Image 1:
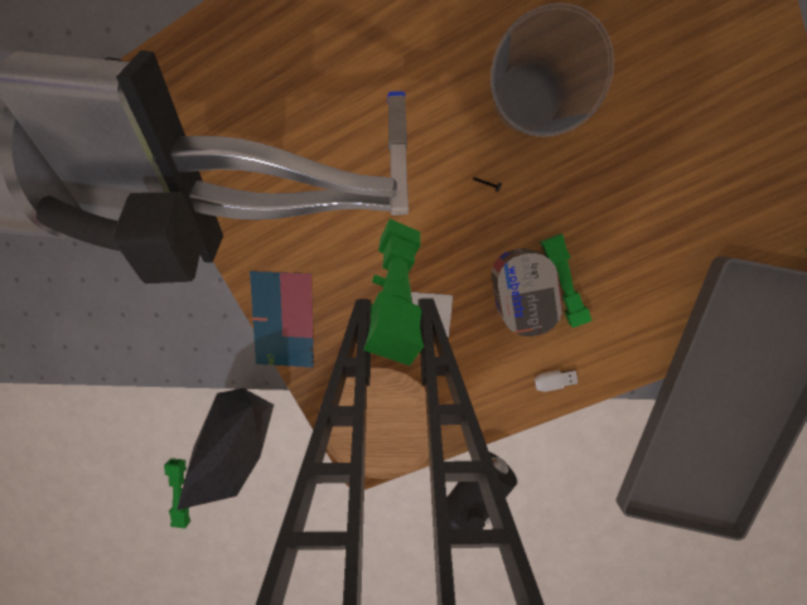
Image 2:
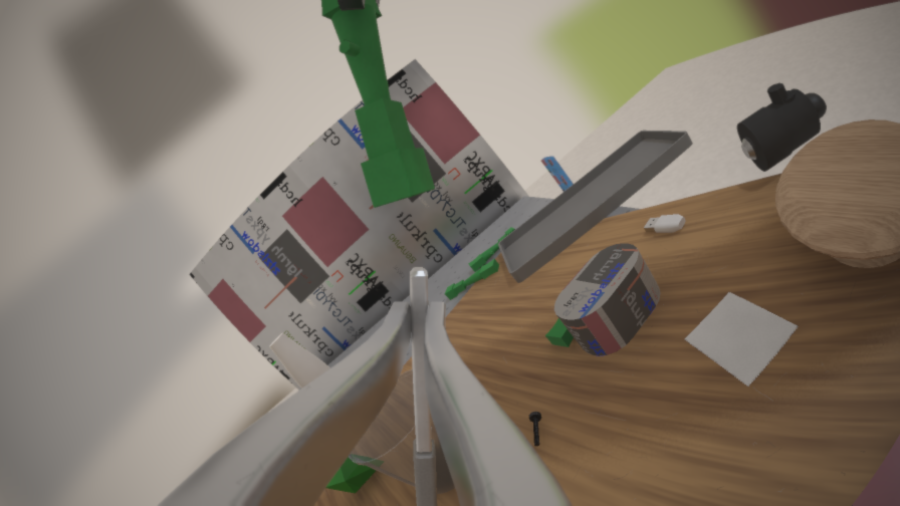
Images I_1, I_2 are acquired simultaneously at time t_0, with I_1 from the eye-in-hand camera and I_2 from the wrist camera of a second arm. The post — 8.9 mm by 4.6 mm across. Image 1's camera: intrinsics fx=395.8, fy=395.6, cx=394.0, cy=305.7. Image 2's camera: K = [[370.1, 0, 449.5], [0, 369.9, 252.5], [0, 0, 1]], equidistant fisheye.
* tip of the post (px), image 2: (418, 269)

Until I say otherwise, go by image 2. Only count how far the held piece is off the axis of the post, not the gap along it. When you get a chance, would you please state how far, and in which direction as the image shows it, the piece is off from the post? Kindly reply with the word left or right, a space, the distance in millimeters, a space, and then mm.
left 3.1 mm
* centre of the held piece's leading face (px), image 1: (400, 235)
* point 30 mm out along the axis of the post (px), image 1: (400, 258)
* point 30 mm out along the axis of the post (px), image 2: (417, 154)

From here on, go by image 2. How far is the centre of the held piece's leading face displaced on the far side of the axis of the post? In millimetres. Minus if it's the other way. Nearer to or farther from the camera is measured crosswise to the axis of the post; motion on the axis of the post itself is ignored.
-0.1

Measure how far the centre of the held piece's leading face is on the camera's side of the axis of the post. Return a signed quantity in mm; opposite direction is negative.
0.1
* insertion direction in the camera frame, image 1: [-0.01, -0.82, 0.58]
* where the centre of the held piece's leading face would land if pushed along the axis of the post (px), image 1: (399, 207)

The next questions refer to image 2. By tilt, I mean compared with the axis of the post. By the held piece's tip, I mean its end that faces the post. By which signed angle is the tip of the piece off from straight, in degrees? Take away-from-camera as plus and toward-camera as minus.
+3°

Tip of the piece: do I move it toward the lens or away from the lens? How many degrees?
Toward the lens, 3°
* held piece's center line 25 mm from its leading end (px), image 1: (398, 264)

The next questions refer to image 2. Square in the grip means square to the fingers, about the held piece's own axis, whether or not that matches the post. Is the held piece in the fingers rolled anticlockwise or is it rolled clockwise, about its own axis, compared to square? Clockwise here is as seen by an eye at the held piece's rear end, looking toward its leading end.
clockwise
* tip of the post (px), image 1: (399, 212)

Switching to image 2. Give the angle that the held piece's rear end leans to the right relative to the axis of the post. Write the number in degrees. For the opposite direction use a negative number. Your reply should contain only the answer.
-16

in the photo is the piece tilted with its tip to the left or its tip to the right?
right

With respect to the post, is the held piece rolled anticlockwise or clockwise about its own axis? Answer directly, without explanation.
clockwise

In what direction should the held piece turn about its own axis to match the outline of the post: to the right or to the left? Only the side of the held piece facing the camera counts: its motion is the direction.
right
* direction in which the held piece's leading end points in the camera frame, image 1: [0.04, -0.62, 0.78]
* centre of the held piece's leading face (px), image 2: (405, 198)
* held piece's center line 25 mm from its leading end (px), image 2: (379, 108)
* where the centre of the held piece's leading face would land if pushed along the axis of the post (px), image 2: (406, 269)
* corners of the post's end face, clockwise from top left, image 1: (392, 210), (406, 210), (406, 214), (392, 214)

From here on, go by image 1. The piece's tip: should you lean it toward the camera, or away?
toward

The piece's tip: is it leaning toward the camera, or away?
away
